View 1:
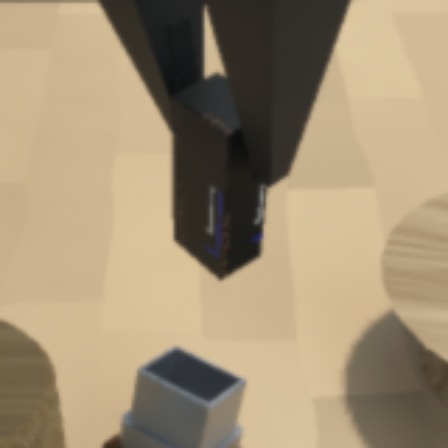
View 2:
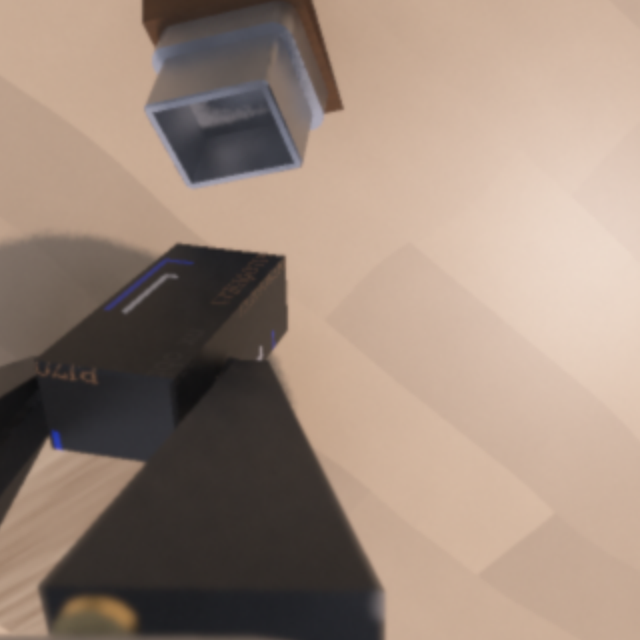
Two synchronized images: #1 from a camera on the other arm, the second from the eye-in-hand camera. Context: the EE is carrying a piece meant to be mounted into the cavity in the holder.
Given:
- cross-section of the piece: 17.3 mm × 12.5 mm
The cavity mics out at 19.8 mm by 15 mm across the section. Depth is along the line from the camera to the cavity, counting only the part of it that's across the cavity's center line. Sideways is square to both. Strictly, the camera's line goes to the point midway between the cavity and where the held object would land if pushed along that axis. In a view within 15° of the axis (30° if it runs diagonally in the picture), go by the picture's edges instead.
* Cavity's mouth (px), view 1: [192, 374]
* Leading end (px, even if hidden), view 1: [216, 249]
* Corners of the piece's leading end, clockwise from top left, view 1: [175, 241], [212, 220], [257, 257], [220, 280]
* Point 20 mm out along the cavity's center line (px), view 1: [206, 303]
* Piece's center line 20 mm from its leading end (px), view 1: [219, 182]
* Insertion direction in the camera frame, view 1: [-0.15, 0.79, 0.59]
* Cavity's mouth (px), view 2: [224, 138]
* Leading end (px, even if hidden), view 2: [234, 285]
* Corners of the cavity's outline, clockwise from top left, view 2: [151, 112], [261, 88], [294, 163], [191, 184]
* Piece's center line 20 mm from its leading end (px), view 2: [181, 341]
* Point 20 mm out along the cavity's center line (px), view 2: [202, 212]
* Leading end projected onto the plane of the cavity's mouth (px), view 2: [263, 170]
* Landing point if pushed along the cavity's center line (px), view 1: [195, 357]
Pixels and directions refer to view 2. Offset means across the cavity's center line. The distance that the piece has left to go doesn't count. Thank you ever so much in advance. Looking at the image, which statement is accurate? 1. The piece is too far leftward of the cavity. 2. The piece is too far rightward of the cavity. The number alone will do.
2
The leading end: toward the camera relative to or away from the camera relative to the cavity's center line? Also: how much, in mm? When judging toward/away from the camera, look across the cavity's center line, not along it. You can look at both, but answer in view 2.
Away, 3.7 mm
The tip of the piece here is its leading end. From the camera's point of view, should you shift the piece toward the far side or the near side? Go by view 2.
The near side
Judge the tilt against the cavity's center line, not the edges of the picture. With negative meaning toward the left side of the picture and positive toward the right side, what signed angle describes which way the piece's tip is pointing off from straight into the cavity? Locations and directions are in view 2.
+15°
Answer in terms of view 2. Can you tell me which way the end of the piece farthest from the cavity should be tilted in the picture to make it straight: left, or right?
Right
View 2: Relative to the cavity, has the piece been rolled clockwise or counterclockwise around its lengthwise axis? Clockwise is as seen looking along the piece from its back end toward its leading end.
Clockwise
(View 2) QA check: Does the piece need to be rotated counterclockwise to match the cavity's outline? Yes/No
Yes
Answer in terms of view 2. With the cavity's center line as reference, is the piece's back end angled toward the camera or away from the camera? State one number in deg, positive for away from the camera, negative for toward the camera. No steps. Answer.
-15
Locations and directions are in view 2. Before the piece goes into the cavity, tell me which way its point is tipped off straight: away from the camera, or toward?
Away
